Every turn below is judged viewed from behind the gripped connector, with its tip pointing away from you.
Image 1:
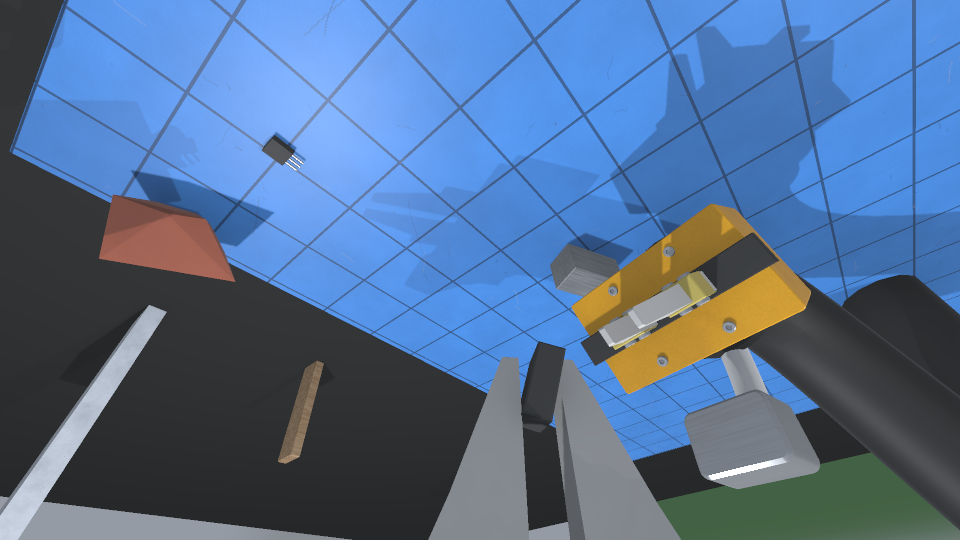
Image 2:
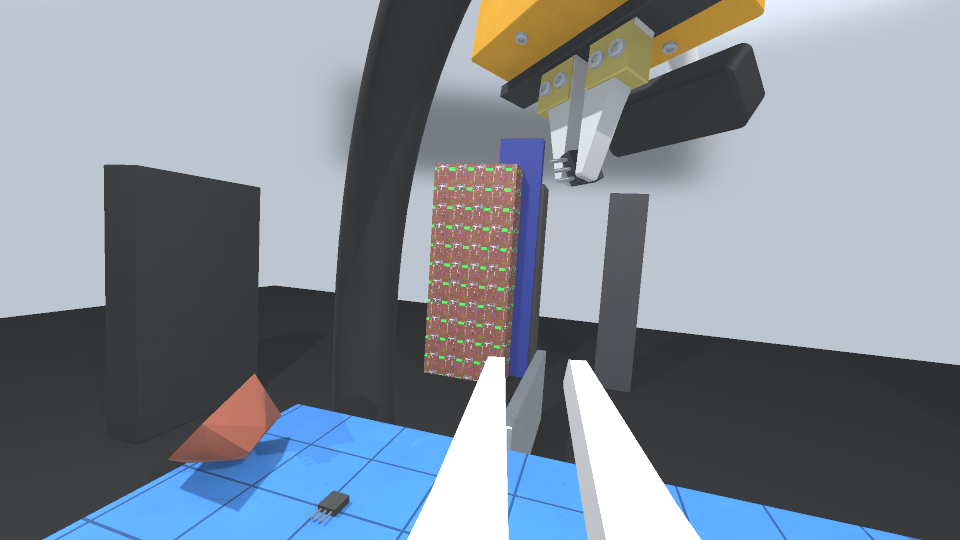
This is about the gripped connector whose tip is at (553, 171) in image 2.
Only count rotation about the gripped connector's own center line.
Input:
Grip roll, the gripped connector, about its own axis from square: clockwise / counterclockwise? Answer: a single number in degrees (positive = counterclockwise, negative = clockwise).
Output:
-14

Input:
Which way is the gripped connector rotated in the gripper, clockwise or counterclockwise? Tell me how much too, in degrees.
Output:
clockwise, 14 degrees

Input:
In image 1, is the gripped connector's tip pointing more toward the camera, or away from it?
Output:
away
